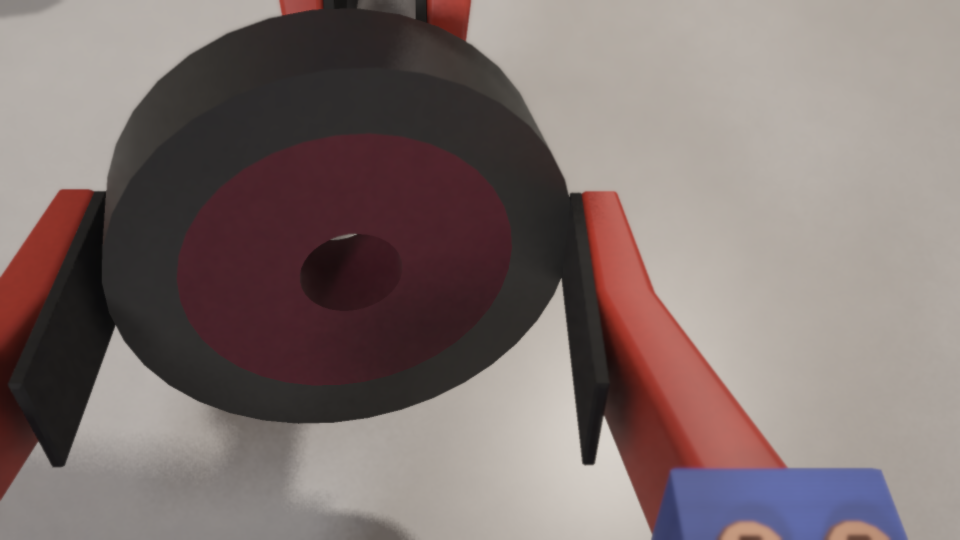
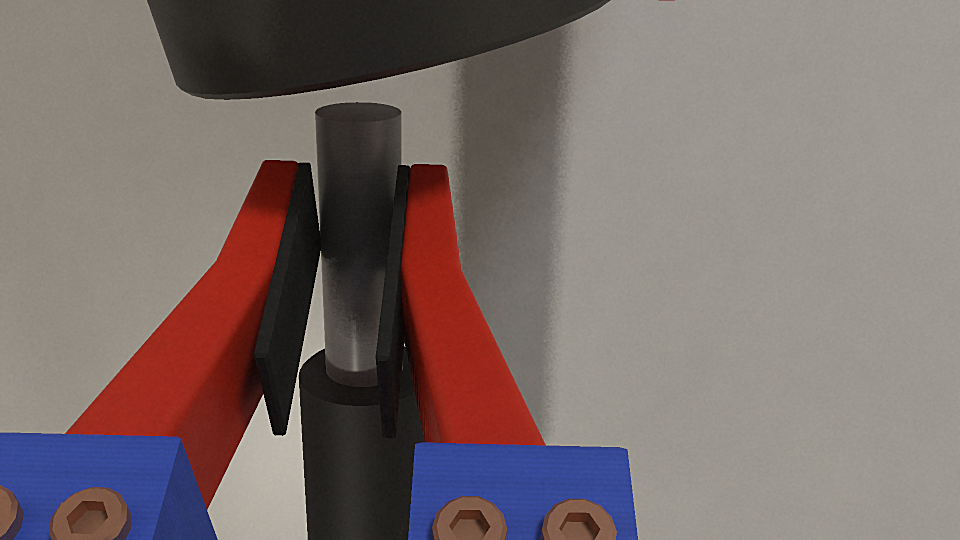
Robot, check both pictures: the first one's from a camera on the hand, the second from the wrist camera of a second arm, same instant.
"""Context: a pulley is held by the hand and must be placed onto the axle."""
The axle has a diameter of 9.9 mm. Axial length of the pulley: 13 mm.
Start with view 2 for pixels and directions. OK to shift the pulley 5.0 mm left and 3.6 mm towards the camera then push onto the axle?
No. Tilt the pulley's tail end 13° right, pivoting on its leading end. Then make that move, and slide it straight on.
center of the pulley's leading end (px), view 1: (336, 203)
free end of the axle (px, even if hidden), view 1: (377, 134)
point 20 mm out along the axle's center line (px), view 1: (365, 242)
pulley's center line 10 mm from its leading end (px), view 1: (348, 257)
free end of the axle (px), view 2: (358, 111)
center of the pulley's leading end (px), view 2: (401, 31)
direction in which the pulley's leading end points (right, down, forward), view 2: [0.21, 0.89, 0.40]
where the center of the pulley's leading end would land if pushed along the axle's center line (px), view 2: (401, 104)
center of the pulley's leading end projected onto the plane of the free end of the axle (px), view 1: (342, 160)
